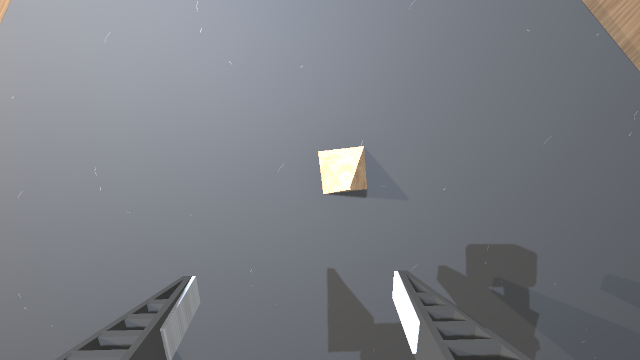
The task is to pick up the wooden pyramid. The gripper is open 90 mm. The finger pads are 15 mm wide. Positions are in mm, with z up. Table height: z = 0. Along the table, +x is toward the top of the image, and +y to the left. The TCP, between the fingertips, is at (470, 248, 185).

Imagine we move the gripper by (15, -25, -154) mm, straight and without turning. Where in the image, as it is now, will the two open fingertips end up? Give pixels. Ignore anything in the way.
(283, 166) and (380, 164)

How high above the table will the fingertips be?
31 mm

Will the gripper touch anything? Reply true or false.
false
